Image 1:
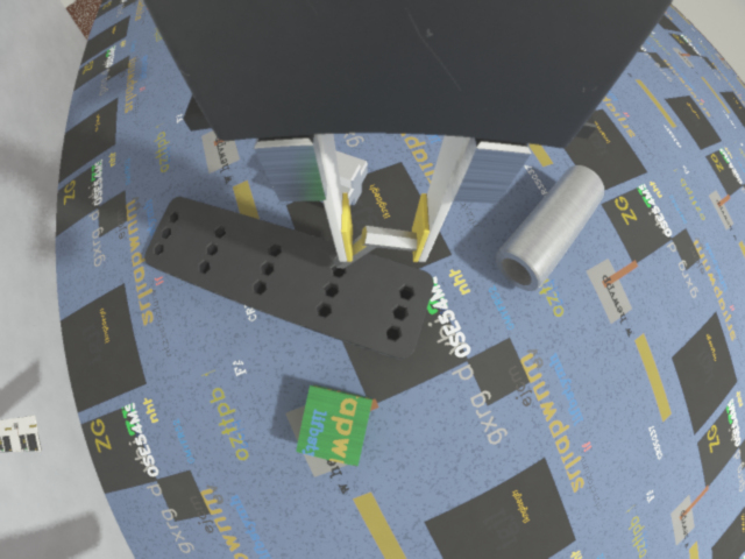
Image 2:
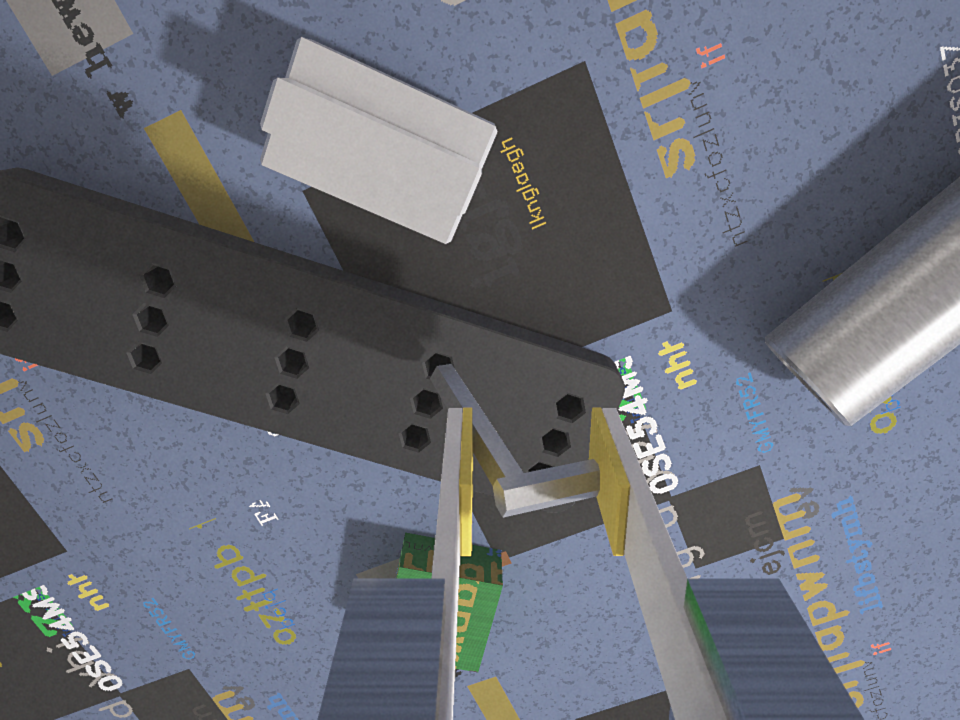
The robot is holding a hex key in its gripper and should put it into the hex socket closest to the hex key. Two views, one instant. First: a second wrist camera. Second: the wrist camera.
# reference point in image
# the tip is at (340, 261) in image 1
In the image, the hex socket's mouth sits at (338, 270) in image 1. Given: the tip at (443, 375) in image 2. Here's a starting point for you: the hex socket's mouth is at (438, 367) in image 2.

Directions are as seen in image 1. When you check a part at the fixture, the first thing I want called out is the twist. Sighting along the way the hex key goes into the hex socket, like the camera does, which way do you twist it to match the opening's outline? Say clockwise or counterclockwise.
clockwise
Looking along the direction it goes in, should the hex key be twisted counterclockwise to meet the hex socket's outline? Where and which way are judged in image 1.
No.
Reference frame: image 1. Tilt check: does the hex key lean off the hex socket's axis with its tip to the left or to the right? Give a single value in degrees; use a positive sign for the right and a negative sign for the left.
-17
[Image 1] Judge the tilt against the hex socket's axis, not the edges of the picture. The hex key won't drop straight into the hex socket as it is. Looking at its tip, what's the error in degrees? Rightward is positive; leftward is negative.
-17°
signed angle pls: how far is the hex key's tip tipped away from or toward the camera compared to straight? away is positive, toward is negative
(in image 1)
+13°
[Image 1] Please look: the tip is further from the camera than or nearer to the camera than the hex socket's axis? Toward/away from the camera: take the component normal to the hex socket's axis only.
Further
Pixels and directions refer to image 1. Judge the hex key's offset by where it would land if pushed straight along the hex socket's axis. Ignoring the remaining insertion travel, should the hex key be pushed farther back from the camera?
No.
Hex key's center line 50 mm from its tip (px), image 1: (368, 240)
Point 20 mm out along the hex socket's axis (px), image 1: (334, 259)
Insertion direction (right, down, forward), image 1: [-0.03, 0.25, 0.97]
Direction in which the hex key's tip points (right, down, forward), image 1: [-0.37, 0.13, 0.92]
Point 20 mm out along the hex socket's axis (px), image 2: (434, 394)
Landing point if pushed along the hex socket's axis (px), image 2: (445, 361)
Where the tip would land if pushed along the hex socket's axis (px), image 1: (341, 267)
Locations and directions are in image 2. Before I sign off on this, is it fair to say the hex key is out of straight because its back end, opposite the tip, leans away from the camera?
Yes
